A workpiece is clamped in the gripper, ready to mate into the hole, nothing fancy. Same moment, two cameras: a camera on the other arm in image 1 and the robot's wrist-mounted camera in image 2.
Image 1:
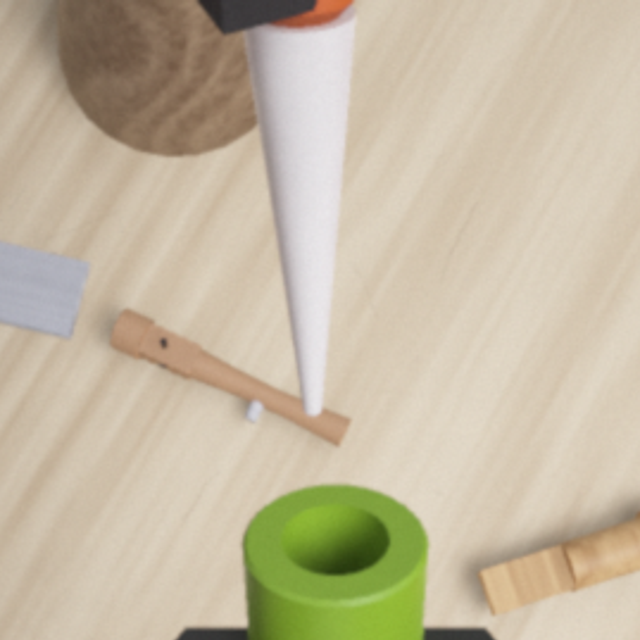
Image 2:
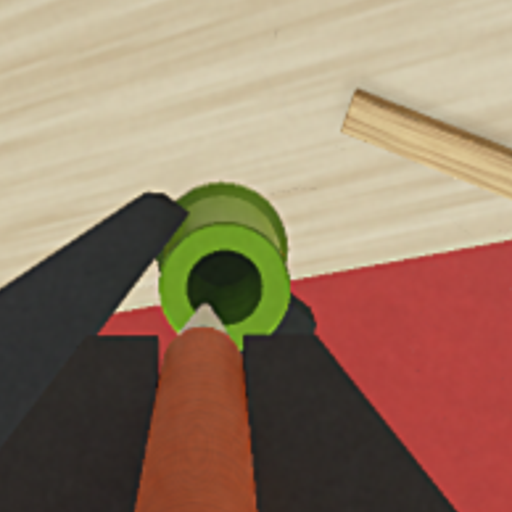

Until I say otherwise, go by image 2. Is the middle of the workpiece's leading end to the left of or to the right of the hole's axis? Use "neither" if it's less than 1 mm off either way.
left
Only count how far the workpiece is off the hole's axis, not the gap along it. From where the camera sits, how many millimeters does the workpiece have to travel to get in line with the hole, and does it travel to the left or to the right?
2.3 mm, to the right
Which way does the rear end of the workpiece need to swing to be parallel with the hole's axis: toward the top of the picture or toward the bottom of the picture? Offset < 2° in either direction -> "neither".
neither
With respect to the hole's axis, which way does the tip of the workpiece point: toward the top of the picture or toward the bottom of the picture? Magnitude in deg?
1° down
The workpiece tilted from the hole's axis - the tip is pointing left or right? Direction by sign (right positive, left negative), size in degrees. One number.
0
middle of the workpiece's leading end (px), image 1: [312, 410]
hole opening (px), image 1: [335, 539]
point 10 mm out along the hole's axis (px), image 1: [335, 443]
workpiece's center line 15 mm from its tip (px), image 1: [305, 223]
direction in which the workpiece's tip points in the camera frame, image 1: [0.02, 0.71, 0.70]
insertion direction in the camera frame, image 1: [0.00, 0.70, 0.71]
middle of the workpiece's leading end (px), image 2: [205, 310]
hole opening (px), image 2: [224, 287]
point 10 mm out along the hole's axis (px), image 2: [225, 302]
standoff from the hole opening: 14.3 mm
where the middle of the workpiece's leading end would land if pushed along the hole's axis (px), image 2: [205, 288]
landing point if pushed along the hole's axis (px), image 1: [314, 551]
